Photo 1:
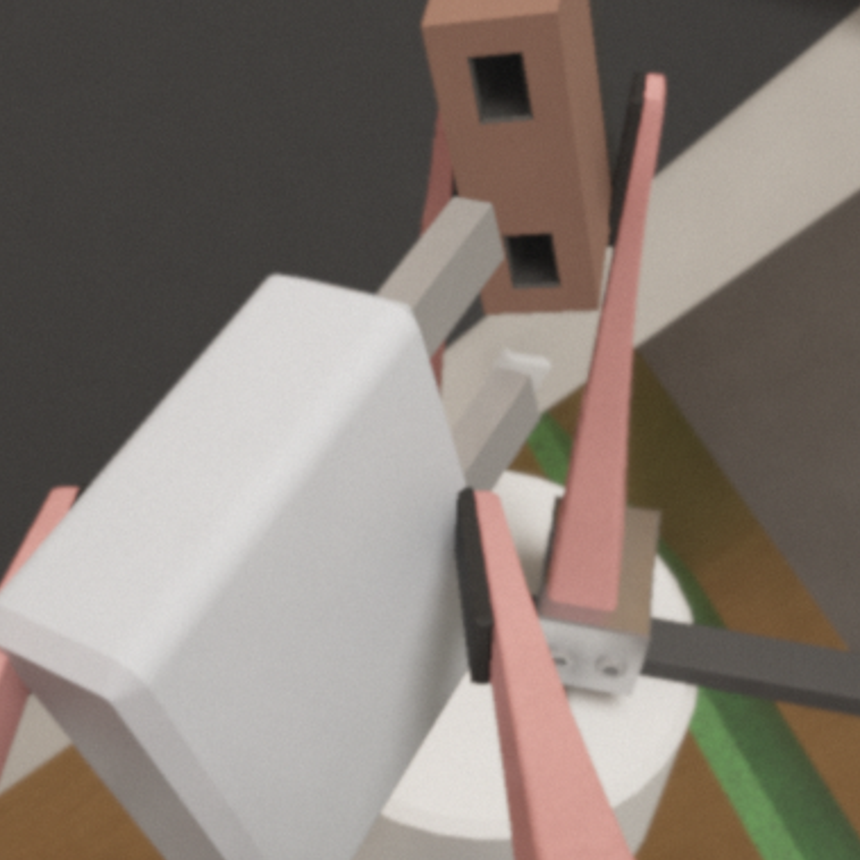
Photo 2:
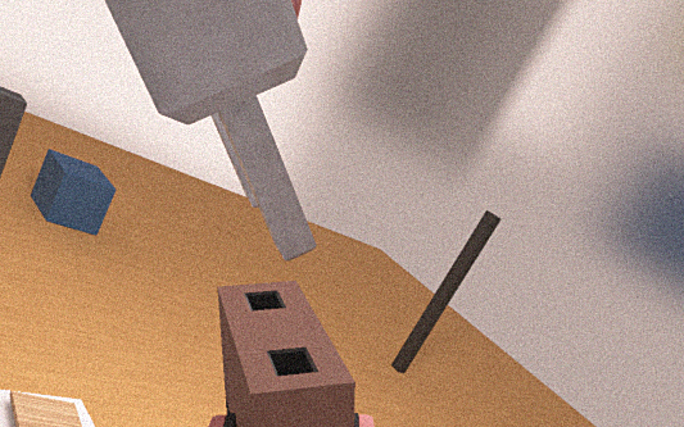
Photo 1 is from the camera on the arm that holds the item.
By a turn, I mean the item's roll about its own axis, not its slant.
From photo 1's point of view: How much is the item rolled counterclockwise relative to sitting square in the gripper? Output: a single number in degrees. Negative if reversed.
17
